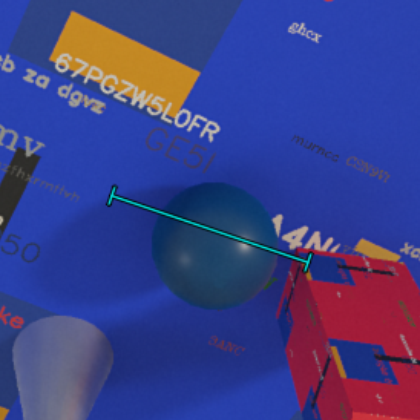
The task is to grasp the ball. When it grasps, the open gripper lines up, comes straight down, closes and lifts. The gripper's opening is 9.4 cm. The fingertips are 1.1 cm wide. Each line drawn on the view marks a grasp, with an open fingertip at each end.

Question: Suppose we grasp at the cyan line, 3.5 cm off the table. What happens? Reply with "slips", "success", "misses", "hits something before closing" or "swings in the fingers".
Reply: success
